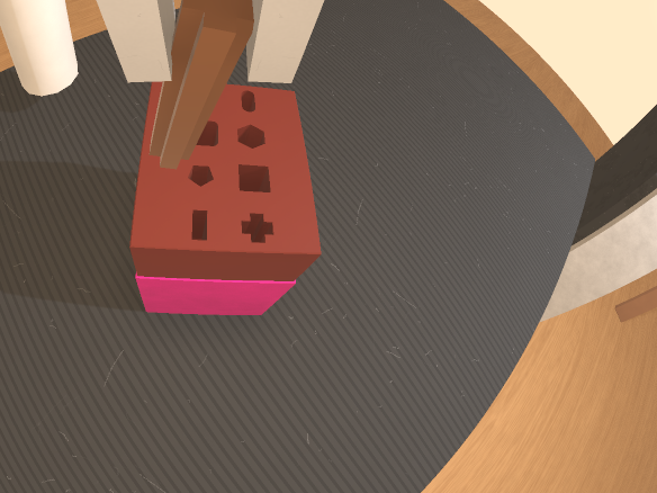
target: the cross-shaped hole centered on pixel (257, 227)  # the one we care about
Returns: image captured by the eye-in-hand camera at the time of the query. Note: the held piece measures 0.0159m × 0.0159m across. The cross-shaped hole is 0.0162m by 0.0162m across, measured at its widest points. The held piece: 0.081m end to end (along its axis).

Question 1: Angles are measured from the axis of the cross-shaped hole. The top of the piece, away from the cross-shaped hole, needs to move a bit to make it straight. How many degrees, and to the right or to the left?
10.5° to the left
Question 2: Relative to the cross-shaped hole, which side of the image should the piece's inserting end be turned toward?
Right
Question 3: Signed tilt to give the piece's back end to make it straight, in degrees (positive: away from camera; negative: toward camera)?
+12.1°
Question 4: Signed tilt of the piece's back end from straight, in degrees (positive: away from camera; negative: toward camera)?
-12.1°
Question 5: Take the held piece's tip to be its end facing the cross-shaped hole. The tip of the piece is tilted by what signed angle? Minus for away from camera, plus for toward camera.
-12.1°
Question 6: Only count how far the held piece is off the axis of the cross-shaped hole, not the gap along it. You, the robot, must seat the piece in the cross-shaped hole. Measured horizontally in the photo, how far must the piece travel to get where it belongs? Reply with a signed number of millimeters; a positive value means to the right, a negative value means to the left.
+46 mm
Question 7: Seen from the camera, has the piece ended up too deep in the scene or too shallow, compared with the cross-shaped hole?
Too deep
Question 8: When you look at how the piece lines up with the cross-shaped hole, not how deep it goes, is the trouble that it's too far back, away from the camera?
Yes
